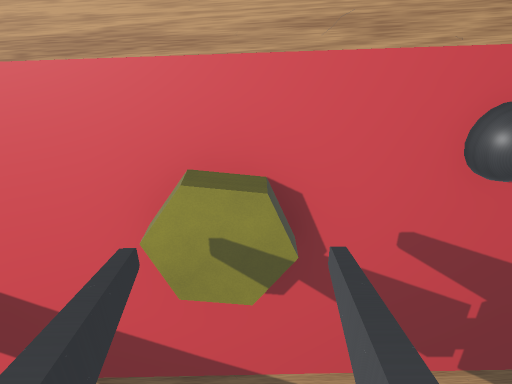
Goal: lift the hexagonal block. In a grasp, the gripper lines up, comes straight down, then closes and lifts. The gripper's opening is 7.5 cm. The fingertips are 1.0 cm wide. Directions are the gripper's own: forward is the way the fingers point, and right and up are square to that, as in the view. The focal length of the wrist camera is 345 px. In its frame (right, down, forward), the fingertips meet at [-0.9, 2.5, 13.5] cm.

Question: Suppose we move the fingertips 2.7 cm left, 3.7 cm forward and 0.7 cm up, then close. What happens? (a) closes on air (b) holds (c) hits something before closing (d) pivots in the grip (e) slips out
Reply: c

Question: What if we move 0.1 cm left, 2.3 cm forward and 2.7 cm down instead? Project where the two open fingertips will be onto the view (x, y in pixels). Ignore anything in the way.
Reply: [159, 271] and [313, 270]

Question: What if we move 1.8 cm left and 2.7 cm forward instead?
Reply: [116, 220] and [277, 219]

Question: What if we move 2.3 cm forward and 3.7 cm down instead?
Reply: [164, 288] and [314, 287]

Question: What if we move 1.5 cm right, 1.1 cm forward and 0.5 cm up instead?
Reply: [180, 229] and [361, 228]

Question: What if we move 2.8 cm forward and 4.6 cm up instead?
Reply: [140, 123] and [325, 121]

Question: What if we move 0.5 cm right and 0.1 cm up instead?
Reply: [151, 254] and [343, 252]
